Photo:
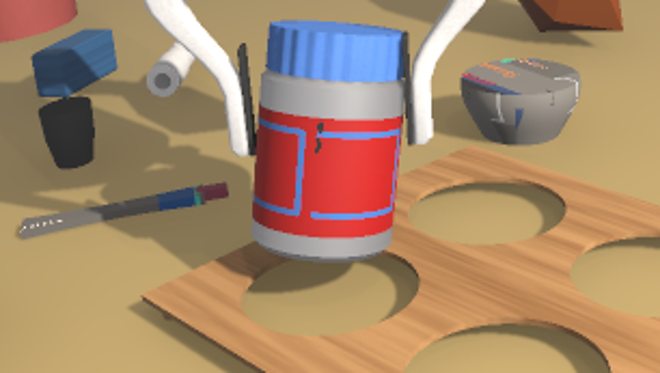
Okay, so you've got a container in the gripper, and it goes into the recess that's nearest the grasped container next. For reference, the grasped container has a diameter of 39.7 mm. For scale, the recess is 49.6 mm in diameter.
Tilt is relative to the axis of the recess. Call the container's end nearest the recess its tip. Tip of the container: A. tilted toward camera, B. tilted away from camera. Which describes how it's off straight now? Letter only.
A
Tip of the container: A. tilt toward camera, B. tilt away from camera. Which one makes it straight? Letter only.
B
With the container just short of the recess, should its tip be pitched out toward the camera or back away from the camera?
Back away from the camera
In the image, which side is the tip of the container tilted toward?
Left
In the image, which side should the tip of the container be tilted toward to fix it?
Right
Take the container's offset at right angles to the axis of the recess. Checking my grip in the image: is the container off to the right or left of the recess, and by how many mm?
Left, 1 mm
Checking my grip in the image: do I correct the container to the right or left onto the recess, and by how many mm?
Right, 1 mm
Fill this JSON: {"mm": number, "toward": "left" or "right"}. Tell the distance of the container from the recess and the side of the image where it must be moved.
{"mm": 1, "toward": "right"}
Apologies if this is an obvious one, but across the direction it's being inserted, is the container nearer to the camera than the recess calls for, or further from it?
further
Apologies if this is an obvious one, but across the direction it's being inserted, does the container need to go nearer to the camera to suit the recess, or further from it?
nearer
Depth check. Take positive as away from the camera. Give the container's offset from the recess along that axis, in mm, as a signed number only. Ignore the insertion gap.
+14
